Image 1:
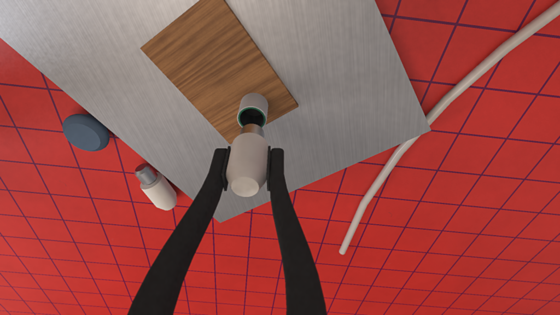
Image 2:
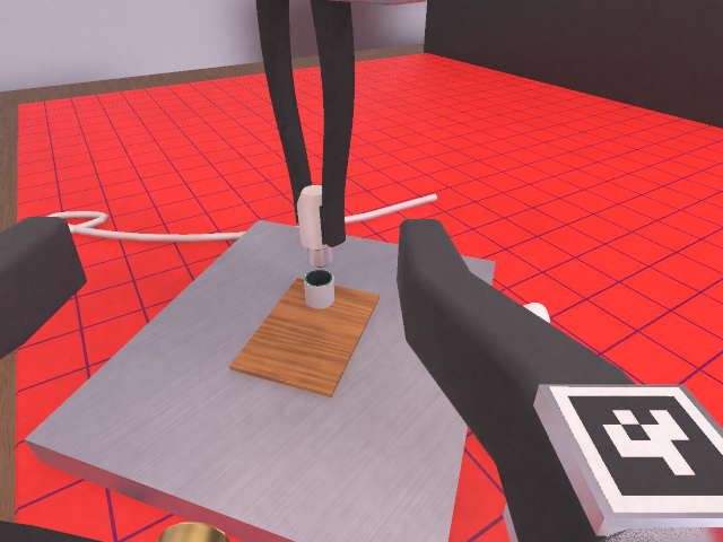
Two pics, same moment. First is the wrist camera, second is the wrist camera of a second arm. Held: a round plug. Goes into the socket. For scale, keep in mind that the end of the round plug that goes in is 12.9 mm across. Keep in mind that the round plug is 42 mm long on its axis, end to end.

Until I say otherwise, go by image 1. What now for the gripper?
Move the round plug 2 mm left and 2 mm closer to the camera. Then push it straight in.
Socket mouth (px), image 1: (251, 119)
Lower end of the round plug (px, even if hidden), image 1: (252, 132)
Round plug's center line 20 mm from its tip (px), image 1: (249, 155)
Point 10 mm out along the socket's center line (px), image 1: (249, 129)
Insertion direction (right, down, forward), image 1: [0.03, -0.63, 0.77]
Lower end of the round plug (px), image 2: (321, 262)
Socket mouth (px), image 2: (318, 278)
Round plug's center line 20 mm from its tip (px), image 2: (317, 230)
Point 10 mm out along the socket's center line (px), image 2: (317, 262)
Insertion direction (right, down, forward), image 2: [0.00, 0.81, 0.58]
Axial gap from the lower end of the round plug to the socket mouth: 8 mm
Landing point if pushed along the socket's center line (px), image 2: (321, 275)
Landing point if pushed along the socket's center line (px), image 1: (253, 123)
